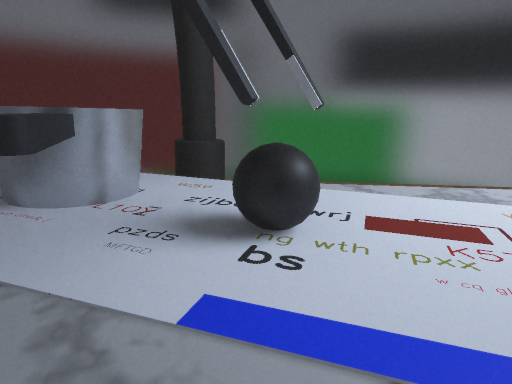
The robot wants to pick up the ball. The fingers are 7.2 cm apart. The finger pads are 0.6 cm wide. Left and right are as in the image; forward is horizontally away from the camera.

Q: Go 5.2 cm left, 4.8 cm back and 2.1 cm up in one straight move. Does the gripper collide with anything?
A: No.
